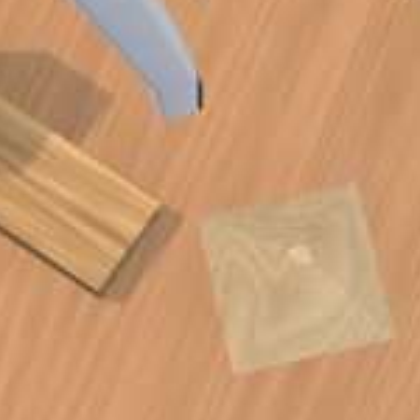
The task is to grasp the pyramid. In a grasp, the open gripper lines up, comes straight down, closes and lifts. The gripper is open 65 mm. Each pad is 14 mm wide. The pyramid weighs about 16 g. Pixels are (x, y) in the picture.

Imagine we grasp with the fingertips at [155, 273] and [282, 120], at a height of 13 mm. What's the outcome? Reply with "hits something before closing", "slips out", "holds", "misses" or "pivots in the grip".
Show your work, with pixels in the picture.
Way in: clear.
Between the pads: nothing. They close 5 mm short of it.
Answer: misses
